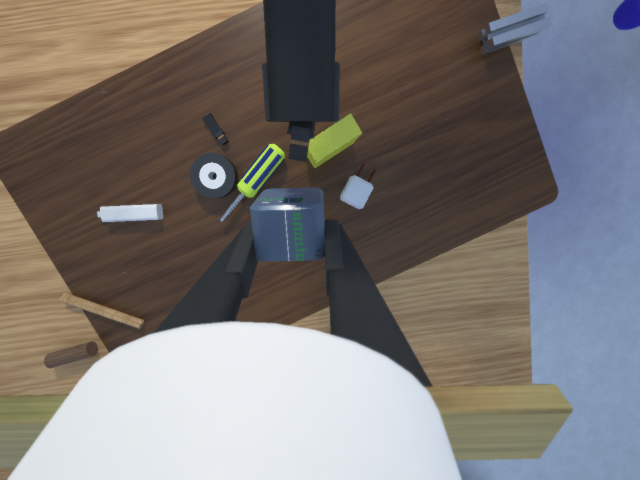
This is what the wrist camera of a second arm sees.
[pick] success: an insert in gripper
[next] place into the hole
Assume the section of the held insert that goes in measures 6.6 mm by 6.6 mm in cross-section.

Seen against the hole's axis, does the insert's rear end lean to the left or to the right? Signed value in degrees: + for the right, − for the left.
11.1

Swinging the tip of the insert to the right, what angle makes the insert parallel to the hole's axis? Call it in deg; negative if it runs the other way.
11.1

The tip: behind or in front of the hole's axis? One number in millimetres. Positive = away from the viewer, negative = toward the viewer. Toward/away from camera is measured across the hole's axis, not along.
-0.7

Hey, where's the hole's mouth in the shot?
(292, 199)

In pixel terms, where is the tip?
(297, 159)

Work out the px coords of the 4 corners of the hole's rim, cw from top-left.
(284, 197), (302, 197), (301, 202), (282, 202)

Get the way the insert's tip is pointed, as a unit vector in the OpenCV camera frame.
[-0.16, 0.92, 0.35]

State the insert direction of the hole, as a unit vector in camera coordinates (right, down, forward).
[0.03, 0.93, 0.37]

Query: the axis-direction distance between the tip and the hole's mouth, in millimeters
15.5

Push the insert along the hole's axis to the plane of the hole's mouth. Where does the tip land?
(299, 200)
